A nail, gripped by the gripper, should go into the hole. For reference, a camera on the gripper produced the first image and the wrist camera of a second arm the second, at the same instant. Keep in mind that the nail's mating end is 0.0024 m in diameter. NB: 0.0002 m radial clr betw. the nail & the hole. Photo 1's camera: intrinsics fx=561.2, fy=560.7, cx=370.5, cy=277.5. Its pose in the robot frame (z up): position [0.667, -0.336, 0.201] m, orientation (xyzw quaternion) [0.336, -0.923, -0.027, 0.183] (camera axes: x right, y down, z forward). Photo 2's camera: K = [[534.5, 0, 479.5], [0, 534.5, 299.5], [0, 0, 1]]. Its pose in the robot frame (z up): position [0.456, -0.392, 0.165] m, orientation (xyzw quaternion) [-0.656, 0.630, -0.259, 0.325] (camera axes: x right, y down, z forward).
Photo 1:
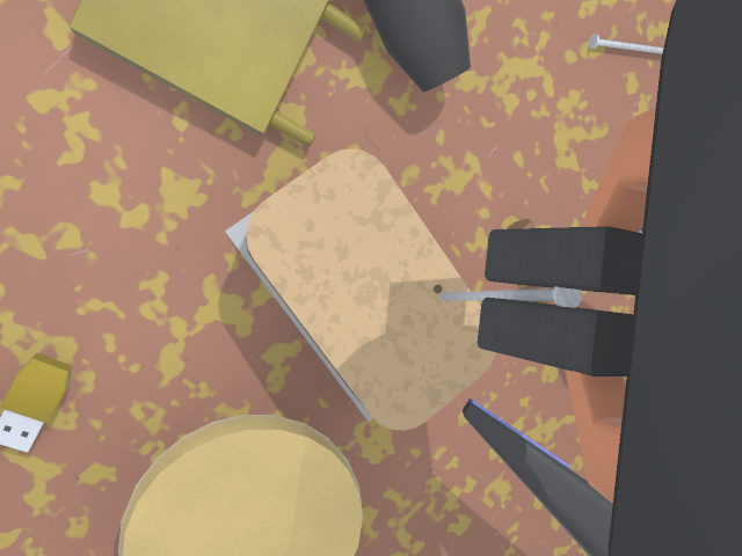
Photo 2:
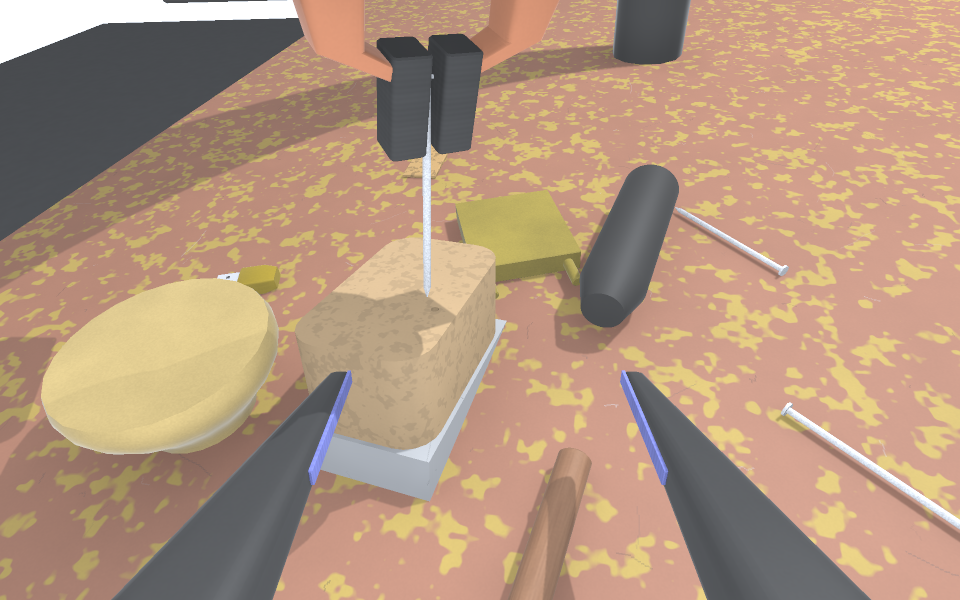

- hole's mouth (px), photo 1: (437, 289)
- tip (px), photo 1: (440, 296)
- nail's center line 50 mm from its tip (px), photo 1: (519, 295)
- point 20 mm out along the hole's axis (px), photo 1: (461, 292)
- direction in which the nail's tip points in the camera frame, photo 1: [-0.22, 0.04, 0.97]
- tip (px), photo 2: (427, 296)
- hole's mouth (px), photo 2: (434, 309)
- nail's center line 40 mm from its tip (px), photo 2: (426, 178)
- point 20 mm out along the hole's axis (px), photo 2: (431, 256)
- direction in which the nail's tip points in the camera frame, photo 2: [-0.04, 0.87, 0.48]
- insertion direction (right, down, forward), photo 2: [0.01, 0.86, 0.51]
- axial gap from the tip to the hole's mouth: 5.1 mm
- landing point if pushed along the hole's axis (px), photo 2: (428, 309)
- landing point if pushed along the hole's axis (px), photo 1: (434, 295)
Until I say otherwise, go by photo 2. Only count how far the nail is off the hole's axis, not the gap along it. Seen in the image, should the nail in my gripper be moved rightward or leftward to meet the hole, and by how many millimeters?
Rightward, 2.3 mm
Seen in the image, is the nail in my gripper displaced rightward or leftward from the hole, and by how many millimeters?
Leftward, 2.3 mm
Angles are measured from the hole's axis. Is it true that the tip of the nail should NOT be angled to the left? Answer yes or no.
yes
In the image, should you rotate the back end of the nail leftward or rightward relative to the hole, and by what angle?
Leftward, 3°
